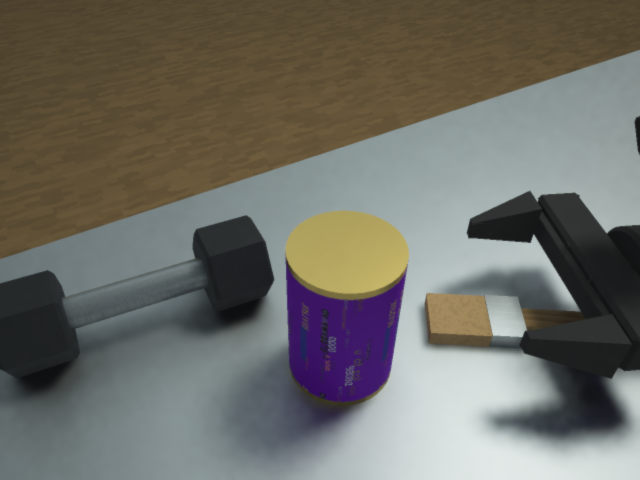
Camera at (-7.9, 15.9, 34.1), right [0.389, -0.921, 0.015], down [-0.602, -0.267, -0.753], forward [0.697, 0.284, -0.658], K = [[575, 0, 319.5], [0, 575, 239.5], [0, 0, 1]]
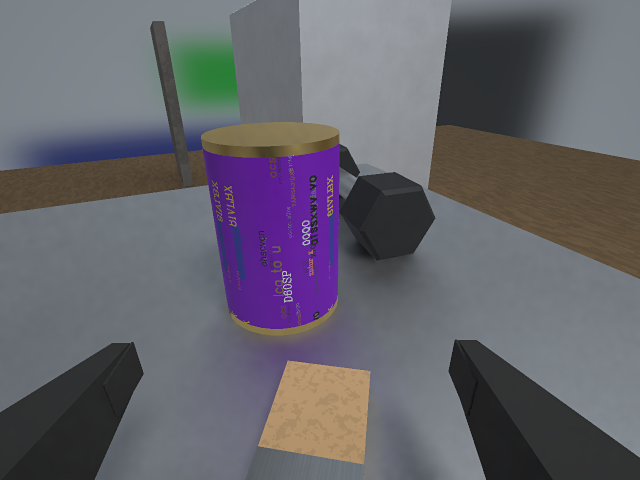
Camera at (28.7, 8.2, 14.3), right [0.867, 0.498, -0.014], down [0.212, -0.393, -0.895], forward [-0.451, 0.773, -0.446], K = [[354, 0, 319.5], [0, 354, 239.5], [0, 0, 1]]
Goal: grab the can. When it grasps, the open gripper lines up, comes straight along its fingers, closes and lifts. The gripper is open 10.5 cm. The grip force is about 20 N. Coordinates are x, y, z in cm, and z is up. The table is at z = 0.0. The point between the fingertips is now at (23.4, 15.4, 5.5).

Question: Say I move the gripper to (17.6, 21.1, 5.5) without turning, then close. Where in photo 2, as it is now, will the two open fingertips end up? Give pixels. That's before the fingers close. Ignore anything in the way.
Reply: (164, 248) and (360, 246)

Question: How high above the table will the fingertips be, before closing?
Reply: 5.5 cm

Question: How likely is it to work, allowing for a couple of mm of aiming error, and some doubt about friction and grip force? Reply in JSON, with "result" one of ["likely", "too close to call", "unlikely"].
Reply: {"result": "unlikely"}

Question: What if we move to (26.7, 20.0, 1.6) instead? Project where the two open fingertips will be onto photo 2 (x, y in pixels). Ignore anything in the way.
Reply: (299, 383) and (537, 381)

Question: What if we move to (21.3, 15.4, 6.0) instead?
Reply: (97, 326) and (390, 323)

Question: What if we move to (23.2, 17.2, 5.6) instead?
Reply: (175, 323) and (454, 320)

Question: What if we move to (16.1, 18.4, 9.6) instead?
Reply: (71, 186) and (307, 183)

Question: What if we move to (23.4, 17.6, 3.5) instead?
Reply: (199, 358) and (455, 356)

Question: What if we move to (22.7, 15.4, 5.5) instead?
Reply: (125, 350) and (429, 347)

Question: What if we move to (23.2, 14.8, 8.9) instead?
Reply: (84, 281) and (455, 278)

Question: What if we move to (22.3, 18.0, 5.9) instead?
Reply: (175, 298) and (436, 296)
